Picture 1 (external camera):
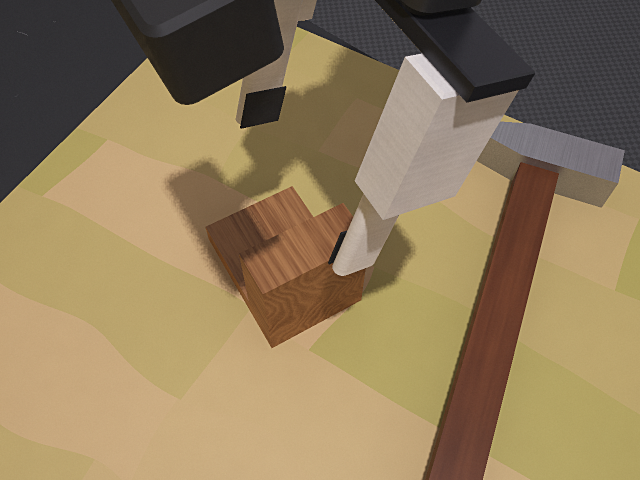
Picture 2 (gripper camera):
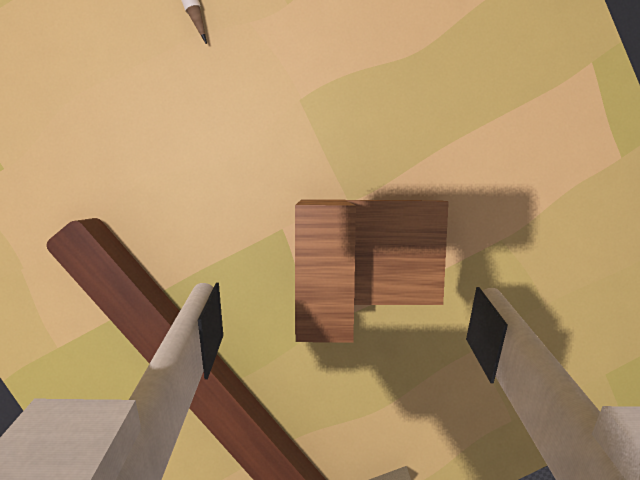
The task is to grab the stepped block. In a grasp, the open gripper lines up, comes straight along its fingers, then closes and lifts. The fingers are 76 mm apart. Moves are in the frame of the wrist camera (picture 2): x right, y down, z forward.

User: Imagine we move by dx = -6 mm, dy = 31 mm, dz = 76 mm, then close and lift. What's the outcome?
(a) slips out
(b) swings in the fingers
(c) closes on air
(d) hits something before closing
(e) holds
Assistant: c

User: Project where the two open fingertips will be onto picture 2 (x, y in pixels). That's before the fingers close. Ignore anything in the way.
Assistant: [248, 346] and [401, 348]

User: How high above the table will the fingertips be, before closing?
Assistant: 35 mm
